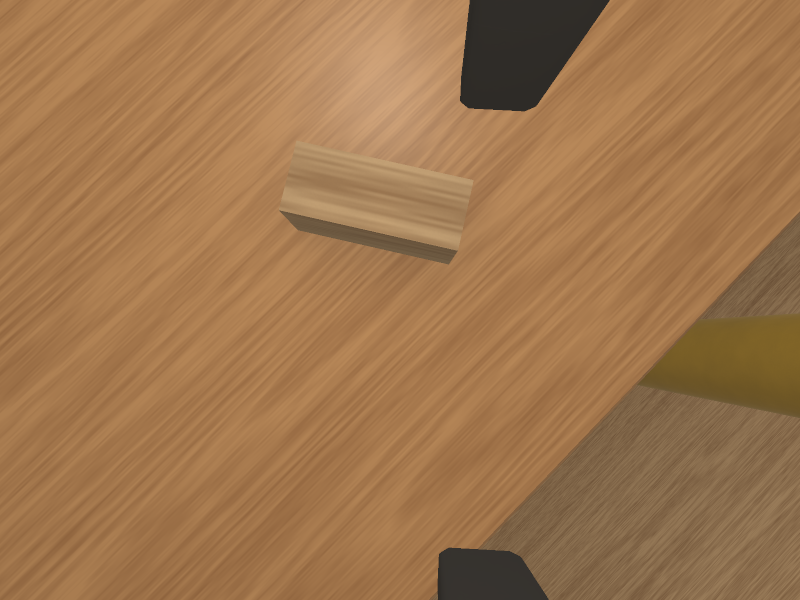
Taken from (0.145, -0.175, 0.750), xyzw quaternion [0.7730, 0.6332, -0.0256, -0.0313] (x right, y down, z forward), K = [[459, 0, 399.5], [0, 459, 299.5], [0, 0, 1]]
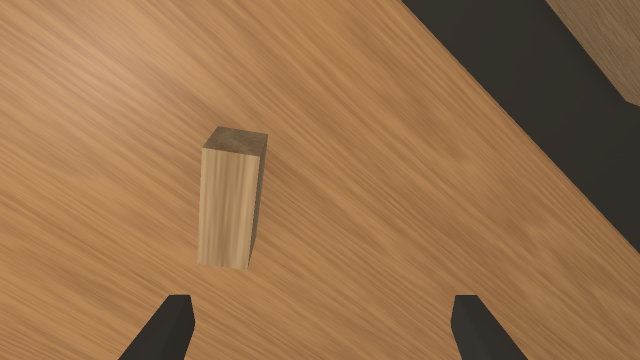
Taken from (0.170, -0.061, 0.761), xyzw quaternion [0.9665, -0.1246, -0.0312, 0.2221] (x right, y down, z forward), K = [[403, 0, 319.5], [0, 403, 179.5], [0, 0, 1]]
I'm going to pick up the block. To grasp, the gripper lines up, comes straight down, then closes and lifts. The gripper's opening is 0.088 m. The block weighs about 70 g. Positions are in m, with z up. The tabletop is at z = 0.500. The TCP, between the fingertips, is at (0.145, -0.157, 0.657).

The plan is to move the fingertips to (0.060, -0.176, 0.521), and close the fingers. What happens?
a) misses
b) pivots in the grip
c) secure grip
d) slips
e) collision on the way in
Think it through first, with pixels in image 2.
Open fingertips: (144, 208) and (272, 208)
Their height above the table: 0.021 m
Way in: clear.
The fingers overlap it by 0.019 m from their tips.
Width at the pads: 0.037 m
Once gripped, the pads press on it about 10° from head-on.
Weight: about 70 g
Center of mass: (232, 198), 0.008 m horizontally from the middle of where it's gripped
The pads can hold that.
Answer: c

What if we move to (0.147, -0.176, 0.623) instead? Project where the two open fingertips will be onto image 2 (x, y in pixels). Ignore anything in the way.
(235, 282) and (438, 283)

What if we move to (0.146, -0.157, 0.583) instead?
(236, 202) and (411, 201)
